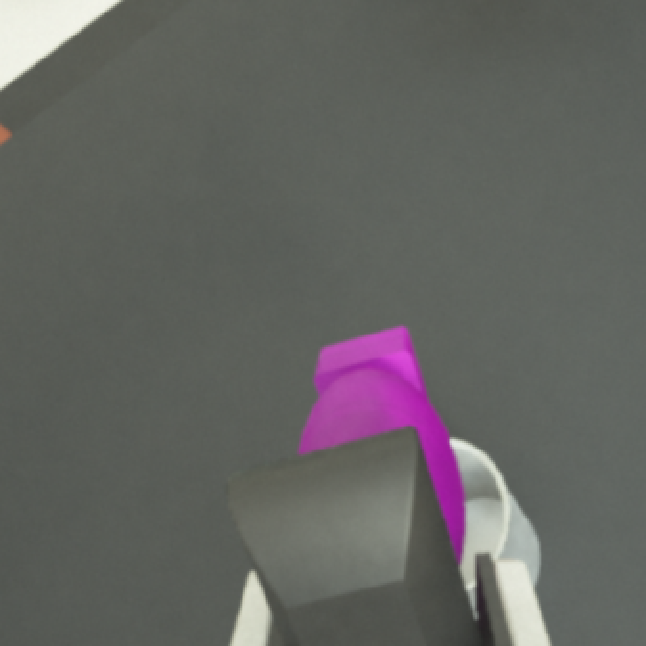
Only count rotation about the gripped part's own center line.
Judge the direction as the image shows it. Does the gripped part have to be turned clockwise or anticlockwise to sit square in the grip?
Clockwise
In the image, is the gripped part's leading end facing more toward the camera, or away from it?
Away
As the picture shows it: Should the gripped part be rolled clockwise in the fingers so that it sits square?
Yes
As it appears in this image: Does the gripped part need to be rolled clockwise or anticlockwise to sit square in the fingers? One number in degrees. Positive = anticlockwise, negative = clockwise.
-14
